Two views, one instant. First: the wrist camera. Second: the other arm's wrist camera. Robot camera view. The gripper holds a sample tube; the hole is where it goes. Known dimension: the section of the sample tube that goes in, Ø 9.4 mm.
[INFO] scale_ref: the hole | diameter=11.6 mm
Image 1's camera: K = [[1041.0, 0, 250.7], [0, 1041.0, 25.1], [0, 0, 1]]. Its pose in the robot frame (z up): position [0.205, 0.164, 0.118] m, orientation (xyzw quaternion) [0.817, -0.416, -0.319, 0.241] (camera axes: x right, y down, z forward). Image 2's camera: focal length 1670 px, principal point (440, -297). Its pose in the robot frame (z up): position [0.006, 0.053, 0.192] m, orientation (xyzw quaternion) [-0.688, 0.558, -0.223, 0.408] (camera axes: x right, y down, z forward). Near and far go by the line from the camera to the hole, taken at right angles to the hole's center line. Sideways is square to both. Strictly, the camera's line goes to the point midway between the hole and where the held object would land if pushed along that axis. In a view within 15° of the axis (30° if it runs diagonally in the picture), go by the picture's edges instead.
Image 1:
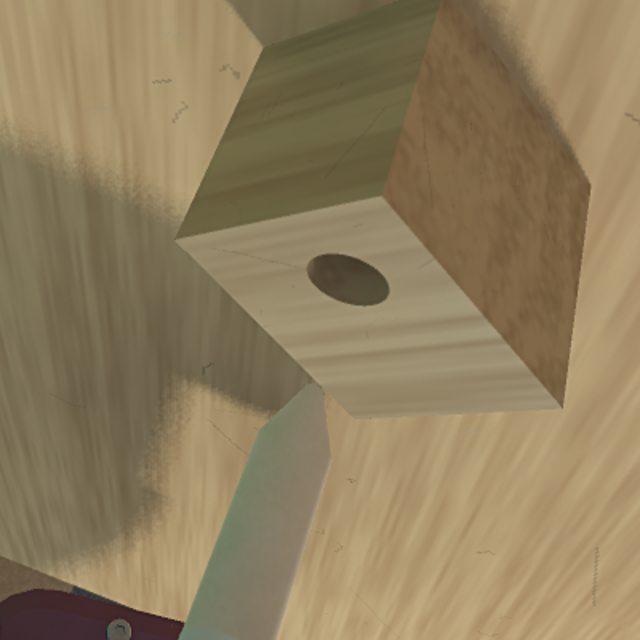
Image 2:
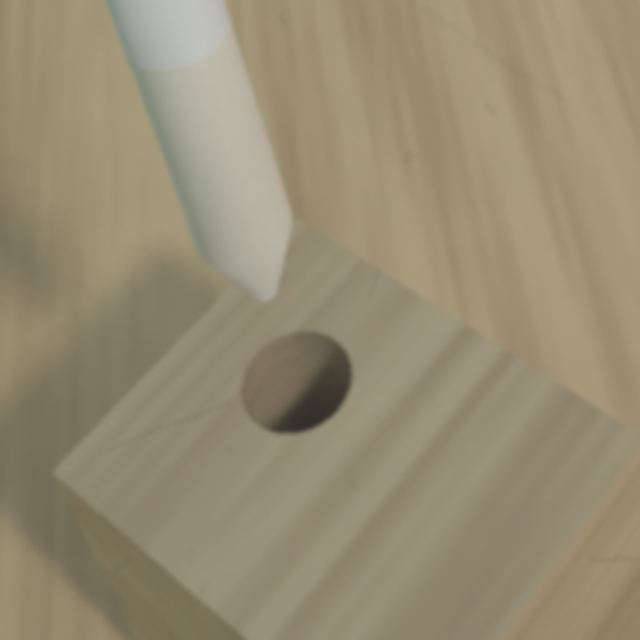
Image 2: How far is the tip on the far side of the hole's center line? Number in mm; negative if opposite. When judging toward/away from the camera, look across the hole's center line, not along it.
-0.9

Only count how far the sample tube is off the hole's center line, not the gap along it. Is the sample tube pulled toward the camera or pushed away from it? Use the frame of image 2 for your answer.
pulled

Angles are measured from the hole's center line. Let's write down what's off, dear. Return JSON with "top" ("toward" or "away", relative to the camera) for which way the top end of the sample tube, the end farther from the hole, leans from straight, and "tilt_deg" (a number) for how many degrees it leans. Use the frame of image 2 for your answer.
{"top": "away", "tilt_deg": 7}

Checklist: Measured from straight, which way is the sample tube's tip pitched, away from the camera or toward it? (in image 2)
The tip is pitched 7° toward the camera.
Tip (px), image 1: (314, 390)
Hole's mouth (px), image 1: (347, 280)
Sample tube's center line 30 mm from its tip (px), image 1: (231, 630)
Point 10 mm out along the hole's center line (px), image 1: (327, 344)
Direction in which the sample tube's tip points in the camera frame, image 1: [0.33, -0.57, 0.75]
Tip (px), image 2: (265, 292)
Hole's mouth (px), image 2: (296, 381)
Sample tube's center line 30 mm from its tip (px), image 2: (183, 53)
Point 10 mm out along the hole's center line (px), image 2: (276, 322)
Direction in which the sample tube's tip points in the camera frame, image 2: [0.19, 0.86, 0.47]
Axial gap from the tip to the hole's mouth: 16.1 mm
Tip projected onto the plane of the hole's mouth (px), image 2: (298, 388)
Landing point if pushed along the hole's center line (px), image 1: (347, 283)
